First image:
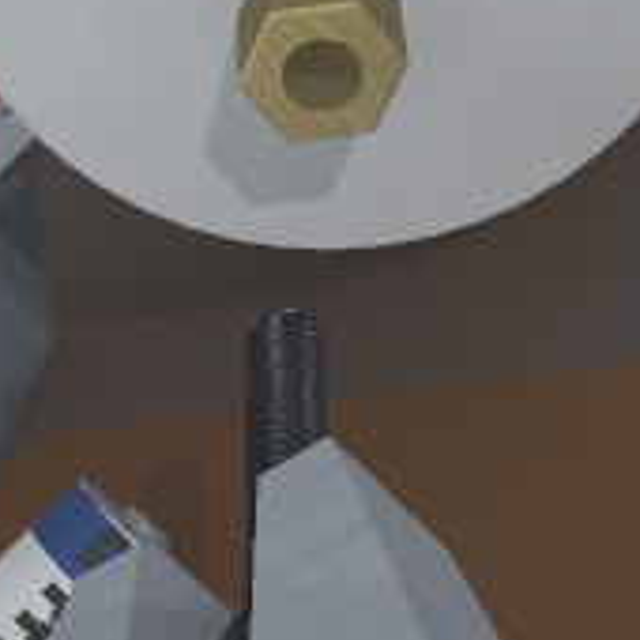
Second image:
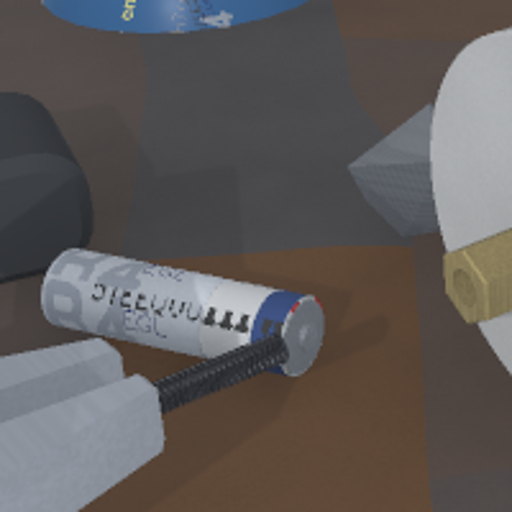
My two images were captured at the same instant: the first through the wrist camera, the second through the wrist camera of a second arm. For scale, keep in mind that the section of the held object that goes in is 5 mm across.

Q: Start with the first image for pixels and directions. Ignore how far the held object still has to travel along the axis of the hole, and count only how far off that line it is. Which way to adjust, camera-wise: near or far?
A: Near.
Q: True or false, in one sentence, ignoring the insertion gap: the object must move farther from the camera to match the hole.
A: False, it must not move farther from the camera.
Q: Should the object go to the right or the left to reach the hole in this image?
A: The right
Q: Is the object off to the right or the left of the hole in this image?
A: The left
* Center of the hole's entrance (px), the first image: (322, 75)
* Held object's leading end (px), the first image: (284, 334)
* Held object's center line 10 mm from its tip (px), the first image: (286, 436)
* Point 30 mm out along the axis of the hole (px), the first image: (338, 301)
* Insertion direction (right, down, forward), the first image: [0.00, -0.40, 0.92]
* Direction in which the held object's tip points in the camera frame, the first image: [0.00, -0.40, 0.92]
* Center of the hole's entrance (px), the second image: (464, 288)
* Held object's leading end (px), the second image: (281, 347)
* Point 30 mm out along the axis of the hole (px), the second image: (295, 359)
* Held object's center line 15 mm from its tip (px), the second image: (187, 386)
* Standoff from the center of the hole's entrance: 29.9 mm
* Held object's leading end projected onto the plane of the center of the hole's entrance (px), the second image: (448, 277)
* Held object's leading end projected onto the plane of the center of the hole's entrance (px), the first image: (279, 105)
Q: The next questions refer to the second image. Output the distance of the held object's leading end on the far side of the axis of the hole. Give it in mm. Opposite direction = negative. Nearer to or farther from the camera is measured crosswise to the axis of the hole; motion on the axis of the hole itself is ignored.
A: 3.5
